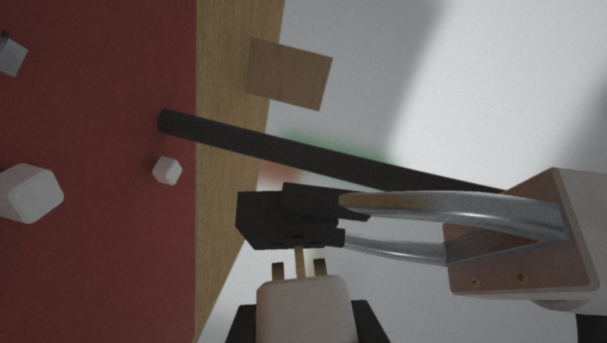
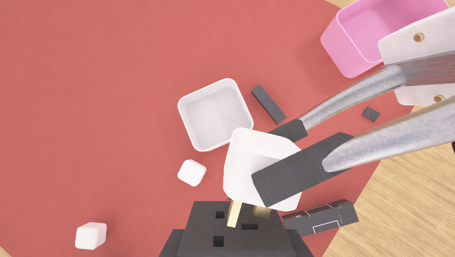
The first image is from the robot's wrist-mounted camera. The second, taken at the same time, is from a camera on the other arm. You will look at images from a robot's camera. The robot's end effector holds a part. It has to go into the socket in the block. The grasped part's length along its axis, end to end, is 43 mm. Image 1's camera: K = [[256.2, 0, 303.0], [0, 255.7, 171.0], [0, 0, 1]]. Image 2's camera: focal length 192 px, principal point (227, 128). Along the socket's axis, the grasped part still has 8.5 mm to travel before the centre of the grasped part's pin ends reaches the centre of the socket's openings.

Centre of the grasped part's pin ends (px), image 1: (298, 254)
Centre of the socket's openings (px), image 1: (297, 240)
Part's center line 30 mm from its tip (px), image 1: (304, 321)
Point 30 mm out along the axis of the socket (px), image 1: (298, 301)
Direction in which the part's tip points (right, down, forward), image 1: [-0.10, -0.76, 0.64]
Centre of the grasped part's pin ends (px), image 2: (247, 212)
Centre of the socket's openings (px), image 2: (236, 226)
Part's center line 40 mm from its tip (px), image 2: (267, 145)
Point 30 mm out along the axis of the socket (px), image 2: (236, 175)
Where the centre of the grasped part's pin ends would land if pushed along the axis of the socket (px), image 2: (246, 226)
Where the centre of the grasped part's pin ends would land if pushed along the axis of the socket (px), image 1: (297, 237)
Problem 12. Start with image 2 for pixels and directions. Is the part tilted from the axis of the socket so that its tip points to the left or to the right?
Left
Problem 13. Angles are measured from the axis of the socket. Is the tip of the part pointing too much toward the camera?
No
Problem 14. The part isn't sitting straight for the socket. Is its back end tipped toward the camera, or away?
Toward
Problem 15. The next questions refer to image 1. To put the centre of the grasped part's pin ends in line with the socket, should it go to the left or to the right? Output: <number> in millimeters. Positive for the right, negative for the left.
-0.5
